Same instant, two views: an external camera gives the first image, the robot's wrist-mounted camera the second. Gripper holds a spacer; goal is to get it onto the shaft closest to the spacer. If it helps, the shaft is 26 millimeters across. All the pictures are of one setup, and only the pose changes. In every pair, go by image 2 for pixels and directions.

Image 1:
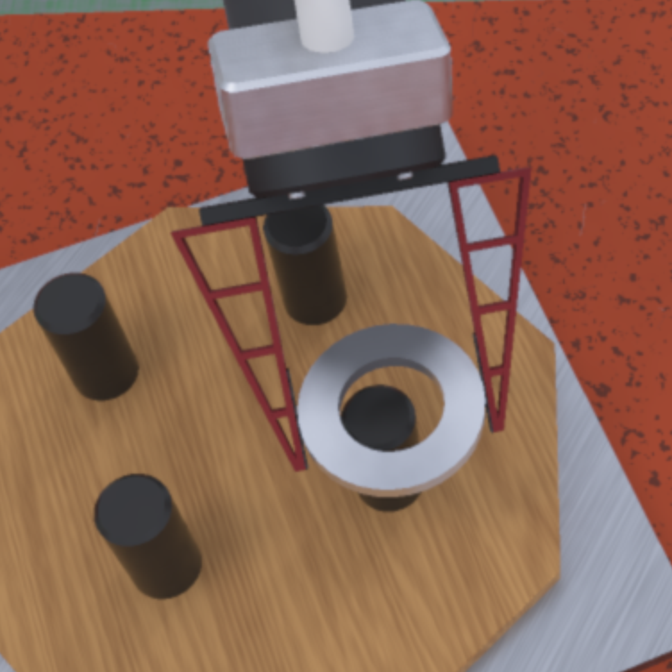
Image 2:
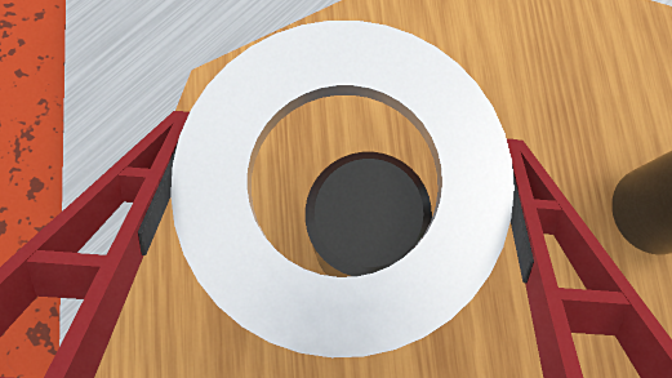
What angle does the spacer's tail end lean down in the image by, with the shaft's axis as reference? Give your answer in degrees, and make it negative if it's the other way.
1

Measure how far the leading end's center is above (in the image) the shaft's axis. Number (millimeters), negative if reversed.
4
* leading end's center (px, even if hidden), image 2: (345, 183)
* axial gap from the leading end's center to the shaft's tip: 8 mm

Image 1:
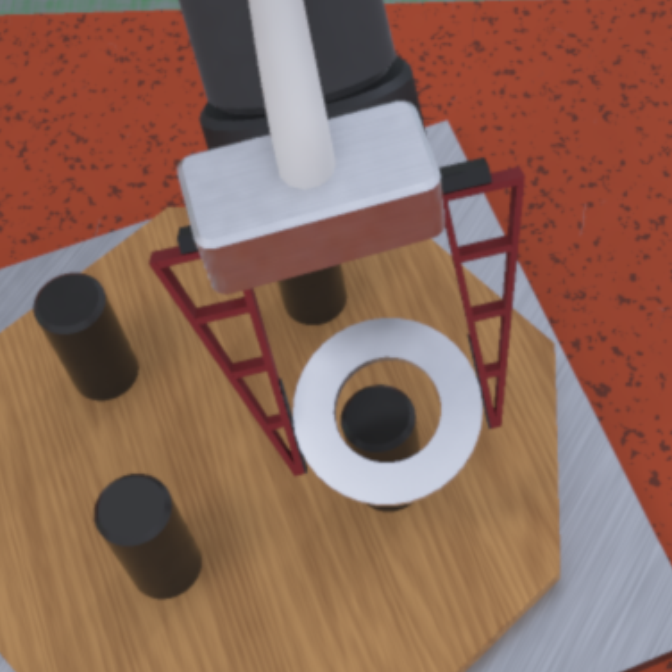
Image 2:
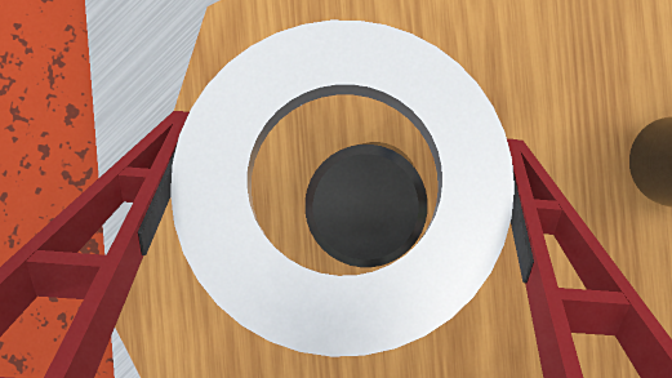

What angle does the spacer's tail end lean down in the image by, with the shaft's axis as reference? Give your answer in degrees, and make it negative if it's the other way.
-16

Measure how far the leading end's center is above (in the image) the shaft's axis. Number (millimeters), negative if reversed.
6
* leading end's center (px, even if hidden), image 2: (345, 182)
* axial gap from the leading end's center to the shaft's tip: 11 mm
